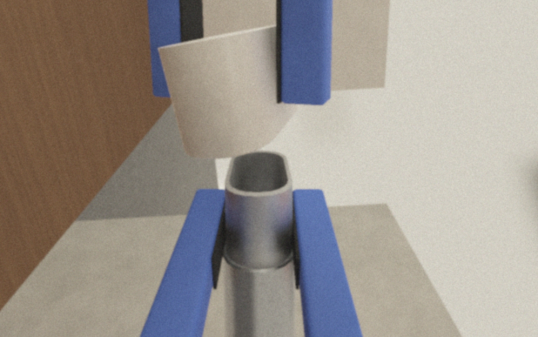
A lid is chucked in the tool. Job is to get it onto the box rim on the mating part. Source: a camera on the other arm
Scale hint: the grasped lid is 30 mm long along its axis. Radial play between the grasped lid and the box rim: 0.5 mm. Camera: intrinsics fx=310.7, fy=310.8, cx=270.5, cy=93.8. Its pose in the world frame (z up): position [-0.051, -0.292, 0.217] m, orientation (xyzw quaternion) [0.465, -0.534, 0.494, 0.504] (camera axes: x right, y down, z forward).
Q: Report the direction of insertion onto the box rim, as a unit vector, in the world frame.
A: [-1.00, -0.06, -0.05]

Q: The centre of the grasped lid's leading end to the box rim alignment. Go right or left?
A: right

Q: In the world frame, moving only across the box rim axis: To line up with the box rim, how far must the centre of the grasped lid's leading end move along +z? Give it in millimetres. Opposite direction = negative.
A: 2.9

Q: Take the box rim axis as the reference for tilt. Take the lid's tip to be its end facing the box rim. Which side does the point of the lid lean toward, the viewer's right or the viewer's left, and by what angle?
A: The viewer's right, 10°

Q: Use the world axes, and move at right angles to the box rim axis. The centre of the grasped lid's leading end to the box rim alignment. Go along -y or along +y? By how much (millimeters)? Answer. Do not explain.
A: -y, 14.9 mm

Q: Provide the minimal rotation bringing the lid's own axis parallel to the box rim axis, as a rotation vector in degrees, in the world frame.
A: [1, -10, -5]

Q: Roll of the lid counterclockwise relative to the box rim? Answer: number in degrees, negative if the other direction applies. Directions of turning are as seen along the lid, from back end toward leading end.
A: -22

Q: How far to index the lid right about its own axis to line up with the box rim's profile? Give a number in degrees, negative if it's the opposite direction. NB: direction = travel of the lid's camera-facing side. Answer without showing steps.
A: 22

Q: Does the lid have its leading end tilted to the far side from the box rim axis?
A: yes

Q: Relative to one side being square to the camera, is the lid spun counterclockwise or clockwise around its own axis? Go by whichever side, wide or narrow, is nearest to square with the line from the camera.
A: clockwise

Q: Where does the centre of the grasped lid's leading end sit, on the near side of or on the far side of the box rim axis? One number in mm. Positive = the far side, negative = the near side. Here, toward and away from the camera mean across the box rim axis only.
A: -14.7

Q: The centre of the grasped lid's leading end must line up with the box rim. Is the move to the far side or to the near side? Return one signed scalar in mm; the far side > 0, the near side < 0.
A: 14.7

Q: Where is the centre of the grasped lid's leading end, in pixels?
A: [247, 125]

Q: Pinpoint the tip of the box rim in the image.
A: [258, 169]

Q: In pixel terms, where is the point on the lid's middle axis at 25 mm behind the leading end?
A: [232, 49]

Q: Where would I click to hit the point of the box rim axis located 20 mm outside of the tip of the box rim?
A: [258, 118]

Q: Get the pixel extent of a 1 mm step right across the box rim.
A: 2.6

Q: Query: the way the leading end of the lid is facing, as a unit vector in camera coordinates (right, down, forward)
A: [0.17, 0.96, 0.23]

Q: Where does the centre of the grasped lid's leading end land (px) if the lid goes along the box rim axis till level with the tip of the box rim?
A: [248, 185]

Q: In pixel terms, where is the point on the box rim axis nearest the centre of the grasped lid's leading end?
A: [258, 115]
